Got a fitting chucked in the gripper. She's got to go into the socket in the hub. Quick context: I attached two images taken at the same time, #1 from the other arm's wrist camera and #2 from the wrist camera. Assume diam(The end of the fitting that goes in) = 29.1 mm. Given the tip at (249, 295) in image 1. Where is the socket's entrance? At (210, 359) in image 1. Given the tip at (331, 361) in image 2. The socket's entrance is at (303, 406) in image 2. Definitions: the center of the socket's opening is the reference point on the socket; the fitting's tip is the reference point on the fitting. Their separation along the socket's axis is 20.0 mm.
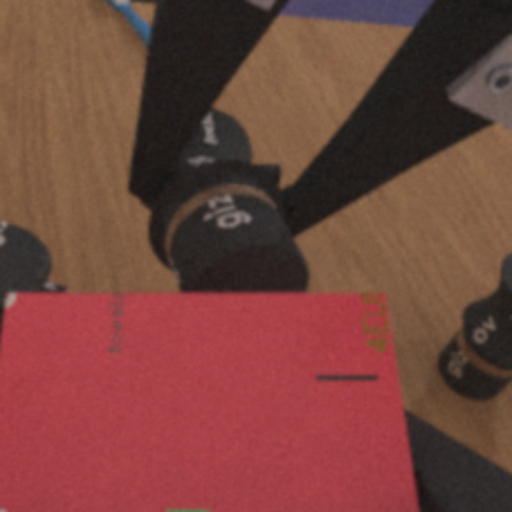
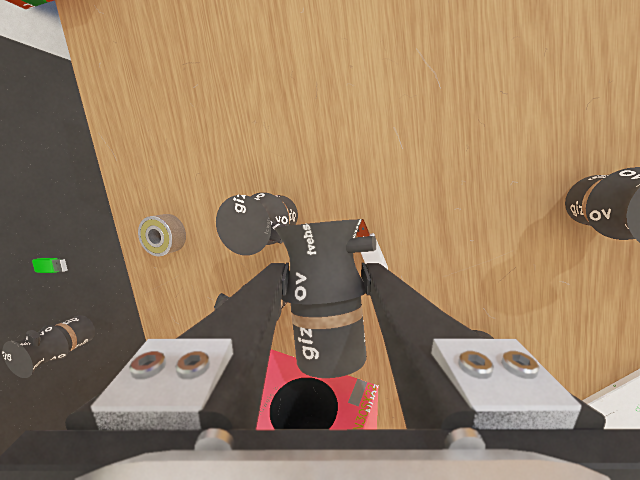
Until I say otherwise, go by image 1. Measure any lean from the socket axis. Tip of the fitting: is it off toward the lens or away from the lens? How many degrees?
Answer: Toward the lens, 19°
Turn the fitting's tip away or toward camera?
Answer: away
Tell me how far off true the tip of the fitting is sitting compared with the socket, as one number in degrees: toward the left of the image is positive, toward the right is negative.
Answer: -14°
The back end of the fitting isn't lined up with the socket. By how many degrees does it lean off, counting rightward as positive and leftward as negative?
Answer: -14°
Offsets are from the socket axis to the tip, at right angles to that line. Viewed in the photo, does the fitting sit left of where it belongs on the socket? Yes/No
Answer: No
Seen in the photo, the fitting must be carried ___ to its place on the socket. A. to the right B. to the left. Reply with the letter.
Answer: B
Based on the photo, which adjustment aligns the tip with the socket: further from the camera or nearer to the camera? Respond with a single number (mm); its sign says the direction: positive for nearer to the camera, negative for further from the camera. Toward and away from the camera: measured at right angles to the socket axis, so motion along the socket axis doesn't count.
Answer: +11.1
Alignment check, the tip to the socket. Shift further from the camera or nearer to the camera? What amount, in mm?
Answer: 11.1 mm nearer
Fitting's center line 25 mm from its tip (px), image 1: (220, 231)
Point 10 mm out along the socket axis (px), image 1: (209, 314)
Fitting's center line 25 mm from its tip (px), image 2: (325, 301)
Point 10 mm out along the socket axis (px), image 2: (301, 390)
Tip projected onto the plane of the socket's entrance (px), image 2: (333, 394)
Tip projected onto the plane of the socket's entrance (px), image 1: (254, 378)
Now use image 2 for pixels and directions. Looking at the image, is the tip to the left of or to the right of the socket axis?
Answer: Right
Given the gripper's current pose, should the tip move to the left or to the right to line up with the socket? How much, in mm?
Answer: 13.5 mm left
